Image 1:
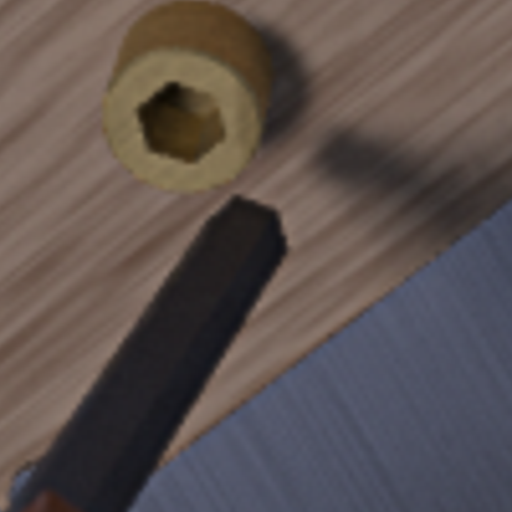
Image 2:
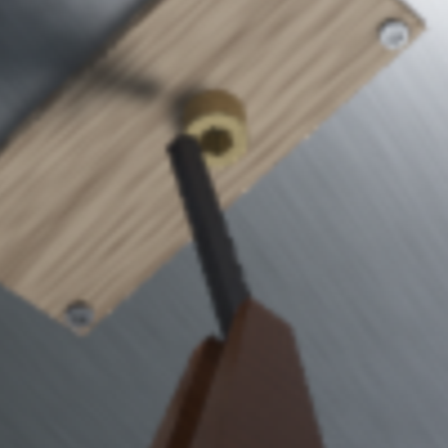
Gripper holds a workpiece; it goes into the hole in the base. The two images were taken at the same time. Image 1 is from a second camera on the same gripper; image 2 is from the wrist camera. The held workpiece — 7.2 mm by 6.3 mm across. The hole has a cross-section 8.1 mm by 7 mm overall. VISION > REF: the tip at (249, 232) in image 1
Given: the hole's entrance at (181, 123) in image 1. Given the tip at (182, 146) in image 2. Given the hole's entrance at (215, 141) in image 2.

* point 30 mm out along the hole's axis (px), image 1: (131, 317)
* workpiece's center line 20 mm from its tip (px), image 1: (175, 346)
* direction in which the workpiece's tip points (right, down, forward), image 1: [0.29, -0.22, 0.93]
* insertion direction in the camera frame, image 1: [0.12, -0.31, 0.94]
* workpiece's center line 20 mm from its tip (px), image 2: (203, 211)
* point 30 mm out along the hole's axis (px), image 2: (221, 232)
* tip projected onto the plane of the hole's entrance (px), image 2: (182, 123)
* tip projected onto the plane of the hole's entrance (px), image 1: (259, 180)

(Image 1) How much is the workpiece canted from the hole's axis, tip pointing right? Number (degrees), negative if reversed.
11

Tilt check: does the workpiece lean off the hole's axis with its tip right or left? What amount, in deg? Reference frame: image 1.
11 degrees right

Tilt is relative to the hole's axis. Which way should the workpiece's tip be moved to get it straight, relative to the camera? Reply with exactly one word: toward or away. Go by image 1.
toward

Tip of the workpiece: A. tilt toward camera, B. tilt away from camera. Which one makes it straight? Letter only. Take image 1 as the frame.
A

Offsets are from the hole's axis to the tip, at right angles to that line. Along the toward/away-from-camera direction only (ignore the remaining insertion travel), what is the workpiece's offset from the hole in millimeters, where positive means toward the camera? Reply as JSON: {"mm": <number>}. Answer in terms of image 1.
{"mm": -3.7}

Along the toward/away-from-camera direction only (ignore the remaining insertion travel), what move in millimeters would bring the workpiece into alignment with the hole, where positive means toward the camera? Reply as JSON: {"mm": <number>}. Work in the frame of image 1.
{"mm": 3.7}

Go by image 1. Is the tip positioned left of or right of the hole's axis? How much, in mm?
7.5 mm right

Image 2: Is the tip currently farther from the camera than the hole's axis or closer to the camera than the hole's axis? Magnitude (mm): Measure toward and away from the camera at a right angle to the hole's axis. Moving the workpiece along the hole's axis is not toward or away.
5.0 mm closer

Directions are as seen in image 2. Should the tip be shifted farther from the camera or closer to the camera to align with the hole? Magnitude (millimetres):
5.0 mm farther
